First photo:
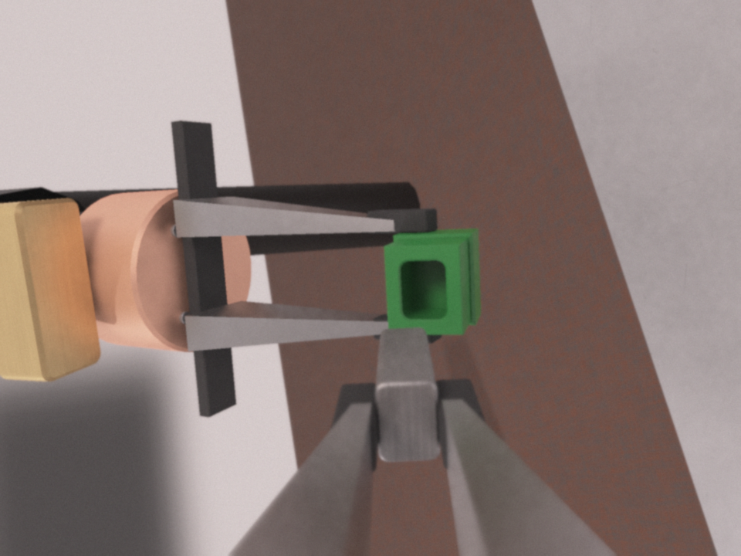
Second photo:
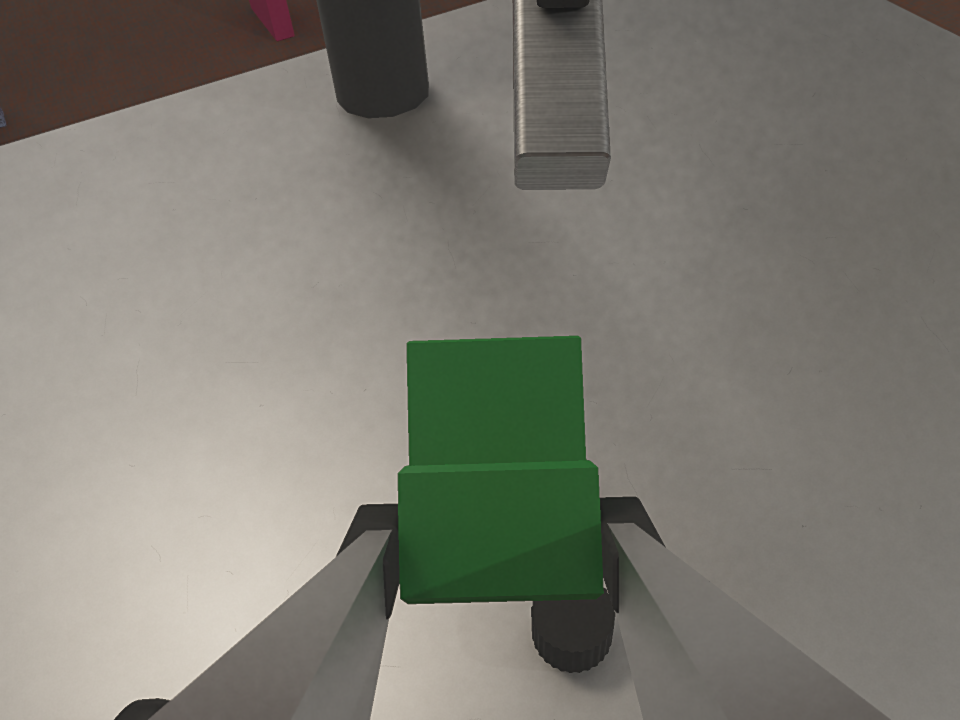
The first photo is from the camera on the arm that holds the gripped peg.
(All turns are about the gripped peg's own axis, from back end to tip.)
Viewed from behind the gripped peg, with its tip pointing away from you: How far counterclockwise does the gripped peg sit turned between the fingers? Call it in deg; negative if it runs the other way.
0
